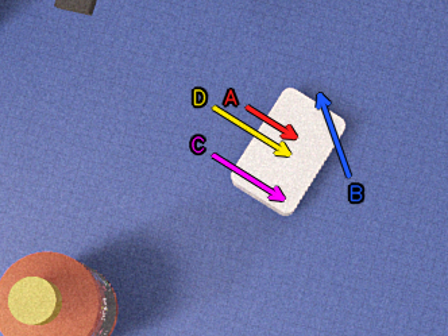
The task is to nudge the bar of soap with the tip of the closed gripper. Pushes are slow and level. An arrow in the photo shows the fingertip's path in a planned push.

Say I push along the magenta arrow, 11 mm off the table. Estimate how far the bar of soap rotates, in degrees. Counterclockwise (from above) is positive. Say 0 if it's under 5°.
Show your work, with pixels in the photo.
The push goes from [213, 155] to [282, 198].
In the photo, it goes mostly right.
The center of mass is at [288, 152].
The push's line passes below the center of mass.
Pushing right, below the center of mass, turns it counterclockwise.
Answer: 45
